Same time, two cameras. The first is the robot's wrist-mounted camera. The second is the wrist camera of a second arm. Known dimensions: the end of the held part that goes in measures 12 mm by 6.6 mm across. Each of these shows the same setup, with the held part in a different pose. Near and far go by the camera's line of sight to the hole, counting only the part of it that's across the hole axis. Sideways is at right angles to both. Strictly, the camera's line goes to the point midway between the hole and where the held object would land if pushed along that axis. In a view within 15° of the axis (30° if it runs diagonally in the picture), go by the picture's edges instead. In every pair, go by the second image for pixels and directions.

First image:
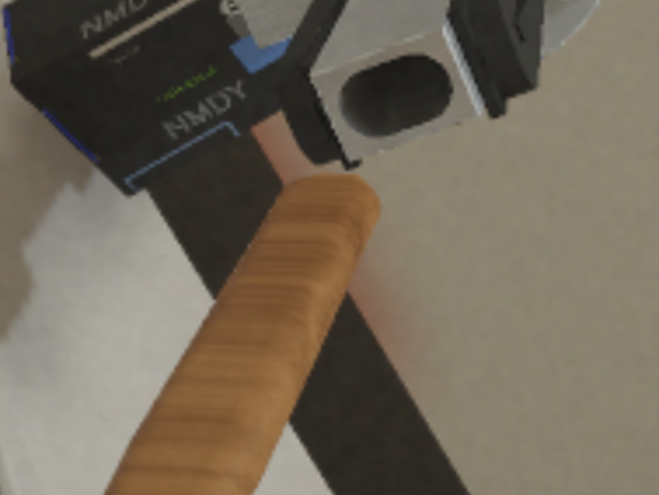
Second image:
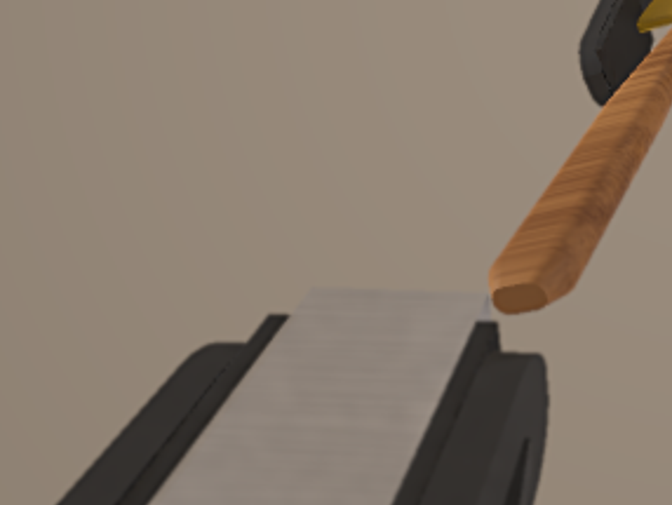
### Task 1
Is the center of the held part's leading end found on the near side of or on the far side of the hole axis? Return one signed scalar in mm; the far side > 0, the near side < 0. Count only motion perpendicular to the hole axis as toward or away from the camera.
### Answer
0.9

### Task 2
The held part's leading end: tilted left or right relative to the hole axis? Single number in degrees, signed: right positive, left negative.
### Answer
-7

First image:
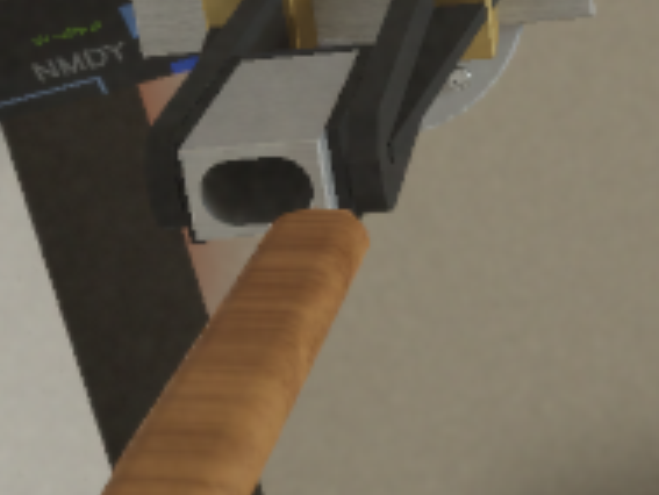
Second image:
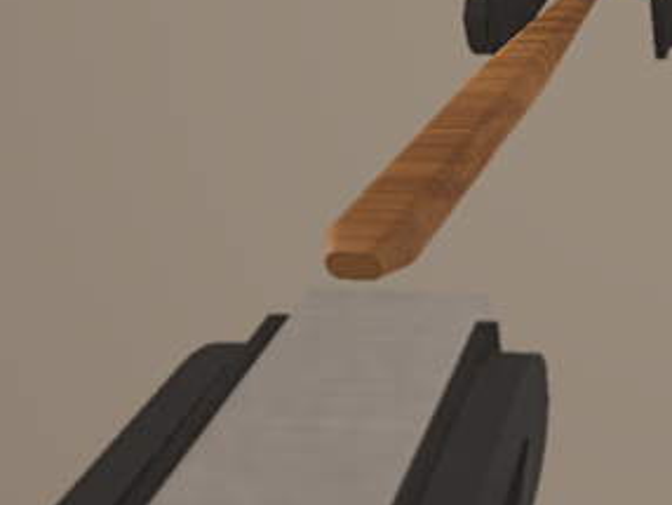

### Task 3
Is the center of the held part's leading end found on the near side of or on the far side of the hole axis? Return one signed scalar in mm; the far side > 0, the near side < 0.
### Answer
6.1

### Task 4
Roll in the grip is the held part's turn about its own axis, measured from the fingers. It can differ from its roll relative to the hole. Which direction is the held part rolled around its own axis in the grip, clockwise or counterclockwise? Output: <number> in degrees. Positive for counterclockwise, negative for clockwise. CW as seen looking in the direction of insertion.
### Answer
0

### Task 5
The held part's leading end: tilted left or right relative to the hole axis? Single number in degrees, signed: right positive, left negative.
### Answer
-4
